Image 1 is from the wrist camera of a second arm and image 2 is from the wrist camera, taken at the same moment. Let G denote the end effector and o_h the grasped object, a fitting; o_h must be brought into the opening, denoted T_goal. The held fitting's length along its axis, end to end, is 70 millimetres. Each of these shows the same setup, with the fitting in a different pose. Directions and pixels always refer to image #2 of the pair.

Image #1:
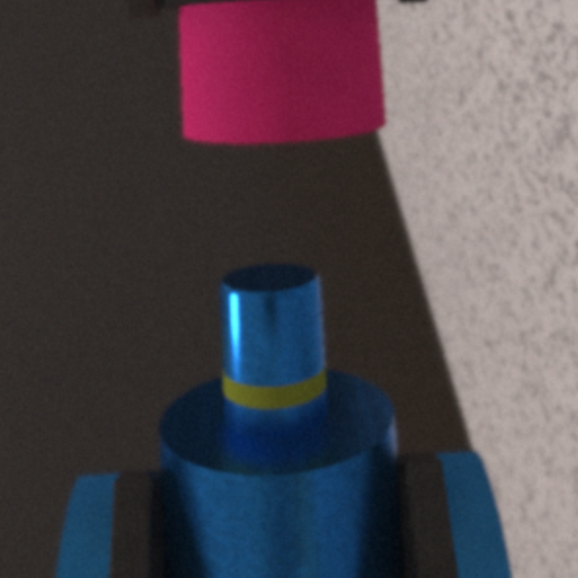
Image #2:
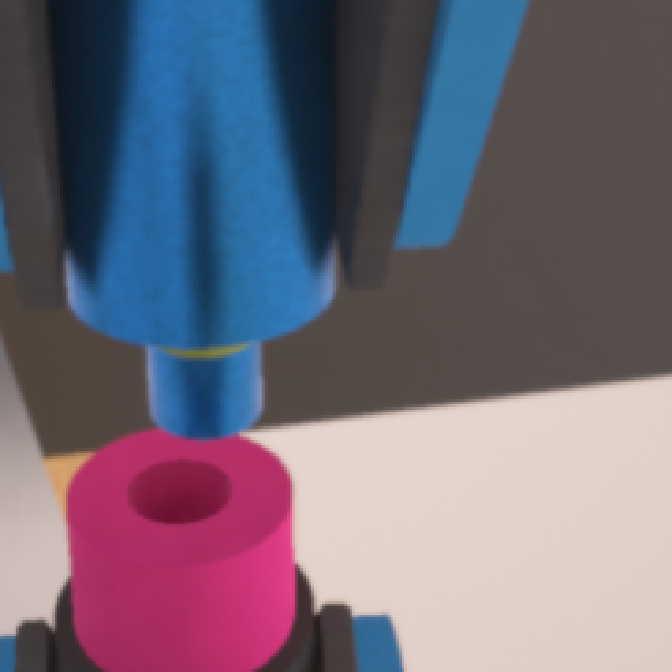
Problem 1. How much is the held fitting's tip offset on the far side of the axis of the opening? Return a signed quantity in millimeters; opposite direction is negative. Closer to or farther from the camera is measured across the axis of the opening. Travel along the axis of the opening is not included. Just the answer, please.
-5

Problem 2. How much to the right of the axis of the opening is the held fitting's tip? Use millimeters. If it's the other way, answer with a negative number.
2

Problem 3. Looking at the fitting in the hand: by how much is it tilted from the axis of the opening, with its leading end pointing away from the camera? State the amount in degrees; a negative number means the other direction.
0

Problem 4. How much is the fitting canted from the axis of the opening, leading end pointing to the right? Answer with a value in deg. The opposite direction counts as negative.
0
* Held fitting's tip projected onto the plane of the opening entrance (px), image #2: [210, 536]
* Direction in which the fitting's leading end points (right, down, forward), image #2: [0.02, 0.95, 0.32]

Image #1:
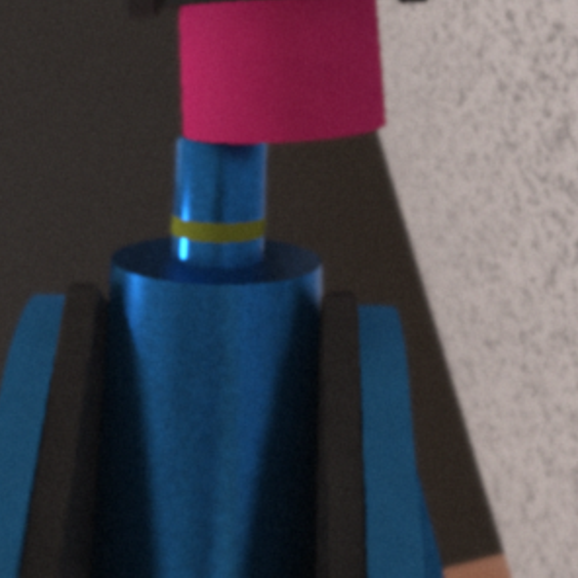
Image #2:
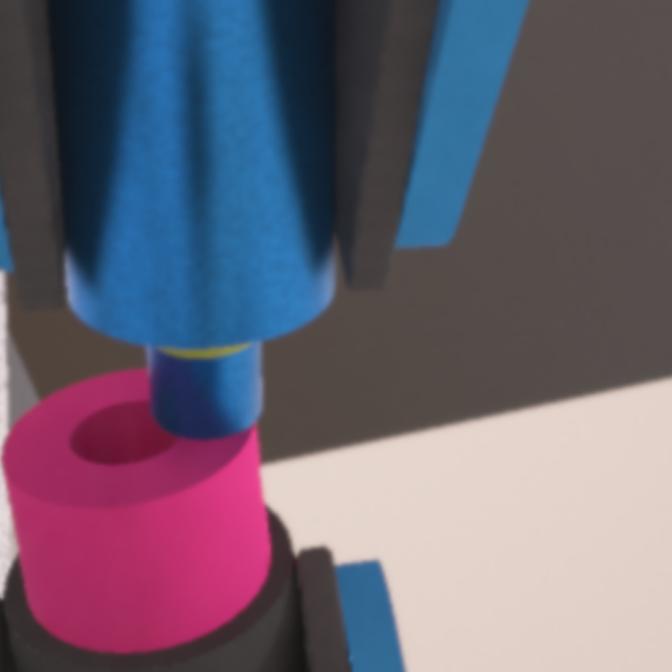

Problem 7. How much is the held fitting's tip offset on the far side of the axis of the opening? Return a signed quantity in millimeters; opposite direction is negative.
0

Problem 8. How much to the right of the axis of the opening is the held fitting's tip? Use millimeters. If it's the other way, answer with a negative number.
5

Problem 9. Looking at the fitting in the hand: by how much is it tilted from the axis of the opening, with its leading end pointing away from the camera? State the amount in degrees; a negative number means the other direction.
2

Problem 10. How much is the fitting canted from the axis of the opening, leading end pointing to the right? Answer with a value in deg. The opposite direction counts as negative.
-5
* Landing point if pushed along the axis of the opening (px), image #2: [206, 416]
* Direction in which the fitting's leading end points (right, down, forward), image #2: [0.02, 0.95, 0.32]

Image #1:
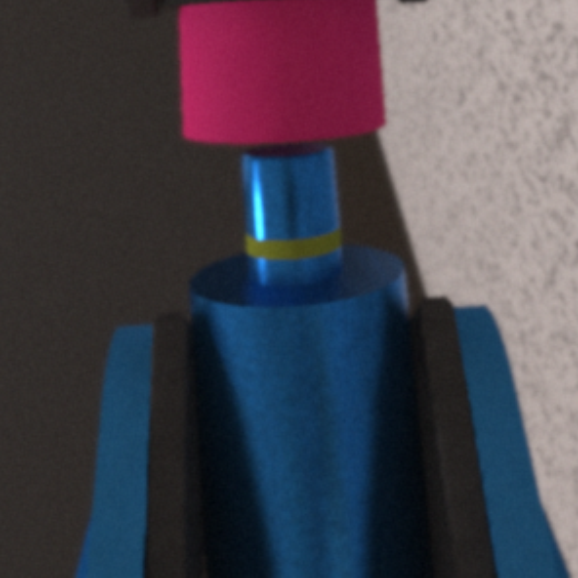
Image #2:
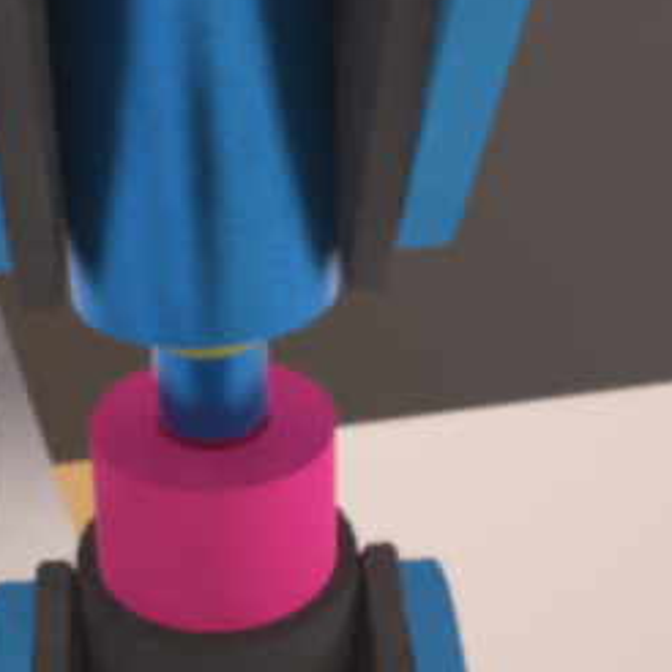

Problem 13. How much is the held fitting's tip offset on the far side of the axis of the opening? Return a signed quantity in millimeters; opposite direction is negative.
-1

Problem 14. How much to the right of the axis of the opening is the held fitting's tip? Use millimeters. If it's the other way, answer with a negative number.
0

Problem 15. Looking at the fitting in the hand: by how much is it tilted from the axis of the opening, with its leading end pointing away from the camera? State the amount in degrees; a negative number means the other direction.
1

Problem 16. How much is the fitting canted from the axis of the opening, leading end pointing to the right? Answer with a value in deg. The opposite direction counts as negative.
1
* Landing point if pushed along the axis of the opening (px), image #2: [214, 429]
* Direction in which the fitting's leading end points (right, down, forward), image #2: [0.05, 0.94, 0.33]

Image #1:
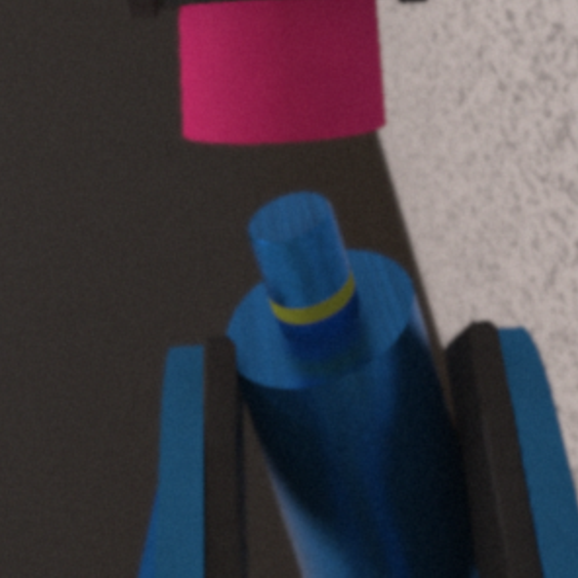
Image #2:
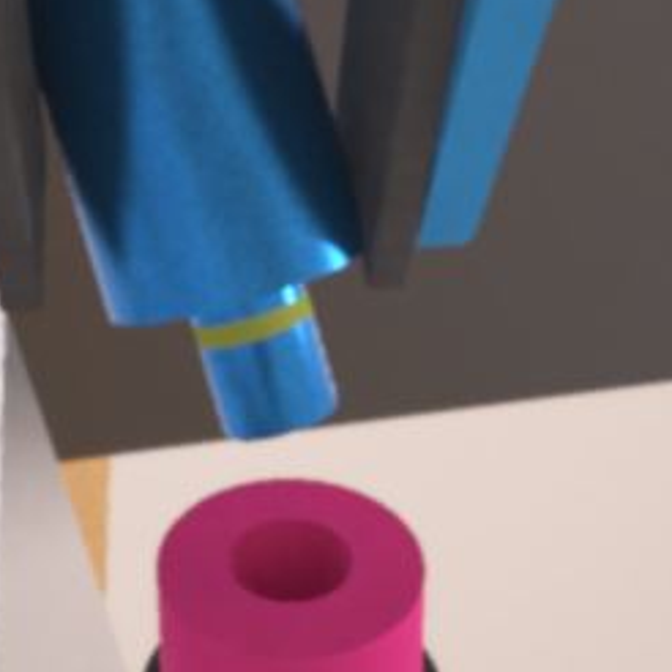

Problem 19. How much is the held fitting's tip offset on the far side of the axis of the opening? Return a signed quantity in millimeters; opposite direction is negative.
3

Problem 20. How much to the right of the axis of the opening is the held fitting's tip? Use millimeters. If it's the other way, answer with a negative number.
0

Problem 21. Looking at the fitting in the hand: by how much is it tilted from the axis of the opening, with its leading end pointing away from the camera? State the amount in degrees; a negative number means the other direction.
-16

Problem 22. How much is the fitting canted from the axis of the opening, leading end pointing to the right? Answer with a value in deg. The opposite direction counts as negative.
16
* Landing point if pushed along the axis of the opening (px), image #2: [283, 521]
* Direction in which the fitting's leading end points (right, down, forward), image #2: [0.28, 0.96, 0.04]

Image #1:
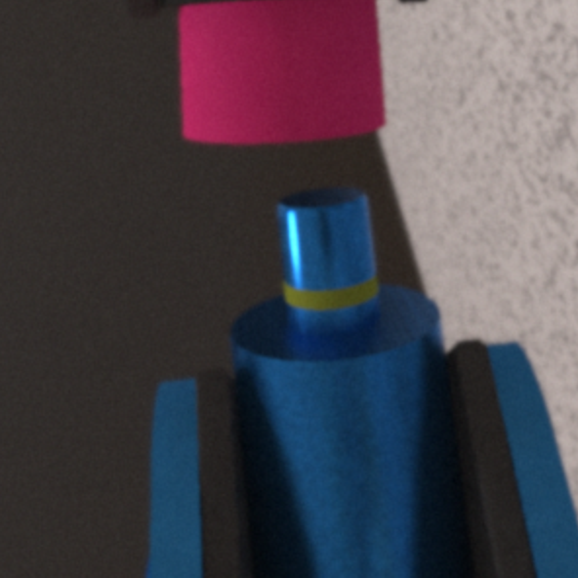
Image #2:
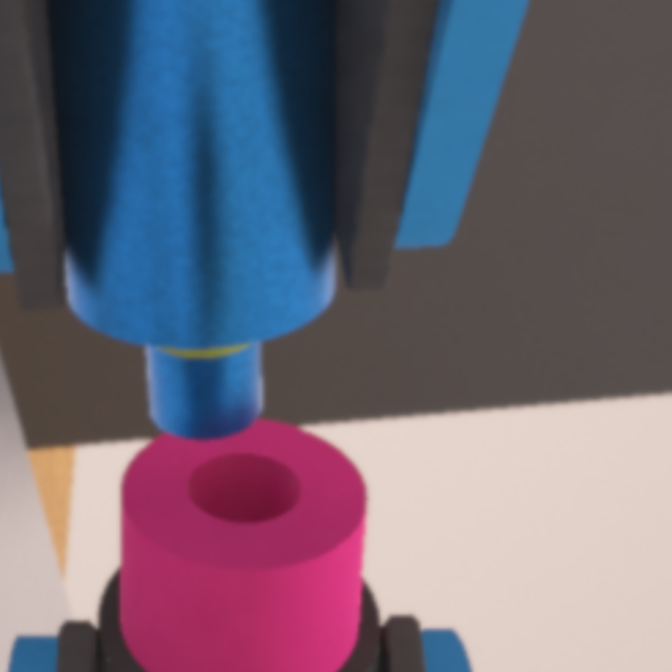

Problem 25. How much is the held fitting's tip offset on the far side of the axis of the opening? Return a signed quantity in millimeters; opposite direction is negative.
0

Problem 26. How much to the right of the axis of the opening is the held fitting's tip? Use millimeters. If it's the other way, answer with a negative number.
-3

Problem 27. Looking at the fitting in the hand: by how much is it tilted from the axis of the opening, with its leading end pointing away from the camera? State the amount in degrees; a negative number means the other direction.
0

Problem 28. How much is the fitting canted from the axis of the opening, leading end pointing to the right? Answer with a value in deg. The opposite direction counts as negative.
3
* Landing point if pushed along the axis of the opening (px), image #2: [204, 483]
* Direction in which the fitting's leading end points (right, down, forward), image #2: [0.02, 0.95, 0.32]

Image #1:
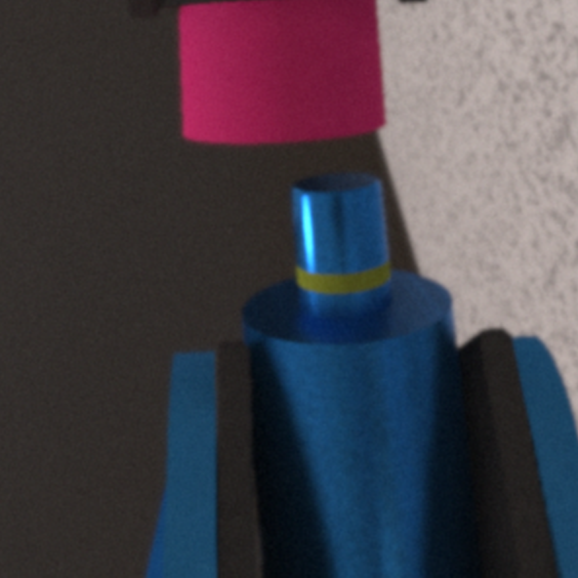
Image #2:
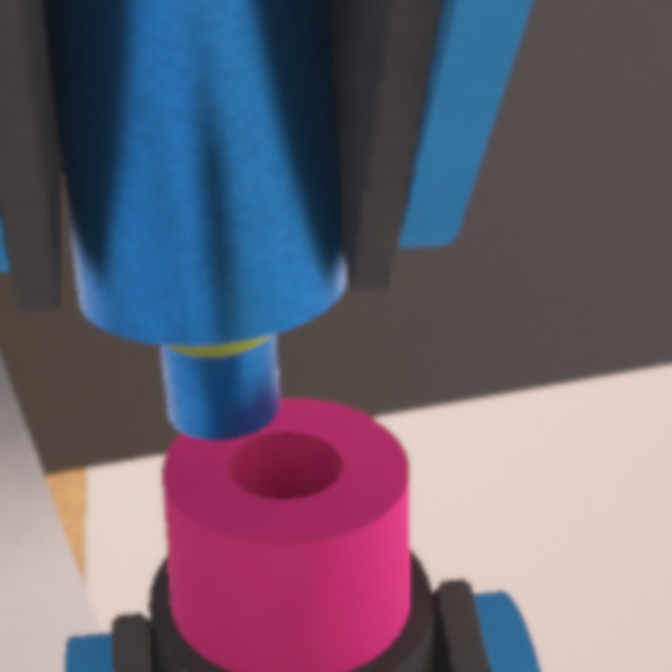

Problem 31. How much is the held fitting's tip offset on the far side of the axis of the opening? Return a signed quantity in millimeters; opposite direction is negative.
0

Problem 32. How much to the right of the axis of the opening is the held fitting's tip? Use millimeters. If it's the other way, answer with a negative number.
-4

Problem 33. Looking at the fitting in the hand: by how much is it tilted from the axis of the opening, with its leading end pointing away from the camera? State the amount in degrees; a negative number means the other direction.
-1

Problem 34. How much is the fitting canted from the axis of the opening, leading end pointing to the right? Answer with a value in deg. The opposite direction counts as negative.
2
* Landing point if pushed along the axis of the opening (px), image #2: [228, 470]
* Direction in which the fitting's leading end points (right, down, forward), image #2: [0.08, 0.95, 0.30]
